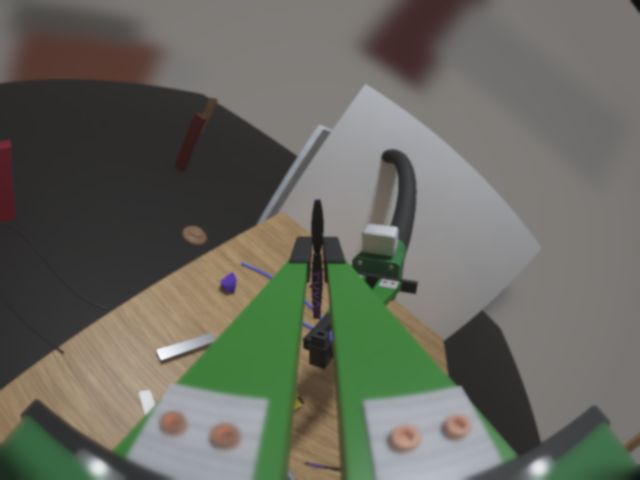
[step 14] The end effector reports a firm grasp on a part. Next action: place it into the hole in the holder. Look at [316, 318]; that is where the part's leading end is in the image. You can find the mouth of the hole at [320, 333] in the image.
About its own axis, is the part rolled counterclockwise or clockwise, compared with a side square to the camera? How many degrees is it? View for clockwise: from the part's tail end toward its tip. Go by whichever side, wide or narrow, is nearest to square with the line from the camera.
Hard to tell from this view: somewhere between 14° clockwise and 41° counterclockwise. A closer look or another angle would help.
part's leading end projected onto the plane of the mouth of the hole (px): [316, 333]
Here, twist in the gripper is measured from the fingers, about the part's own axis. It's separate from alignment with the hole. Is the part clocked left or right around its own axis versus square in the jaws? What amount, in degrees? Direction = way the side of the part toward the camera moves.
Unclear from this view: somewhere between 36° left and 20° right. A closer look or another angle would help.
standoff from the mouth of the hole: 11 mm
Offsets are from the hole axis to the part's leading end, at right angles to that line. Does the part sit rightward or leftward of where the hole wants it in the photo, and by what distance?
Leftward, 3 mm
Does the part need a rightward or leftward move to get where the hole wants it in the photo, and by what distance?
Rightward, 3 mm
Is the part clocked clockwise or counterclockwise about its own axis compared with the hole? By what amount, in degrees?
Can't tell exactly from this view: somewhere between 25° clockwise and 30° counterclockwise. I'd look again from closer, or from another side.
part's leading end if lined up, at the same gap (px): [321, 318]
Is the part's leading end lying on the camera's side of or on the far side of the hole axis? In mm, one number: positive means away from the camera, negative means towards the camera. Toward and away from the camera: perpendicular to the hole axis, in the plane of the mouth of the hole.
1
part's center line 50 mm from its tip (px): [317, 235]
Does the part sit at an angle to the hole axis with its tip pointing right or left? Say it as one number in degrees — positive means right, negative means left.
0
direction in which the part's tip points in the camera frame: [0.00, 0.97, 0.25]
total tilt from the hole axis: 0°
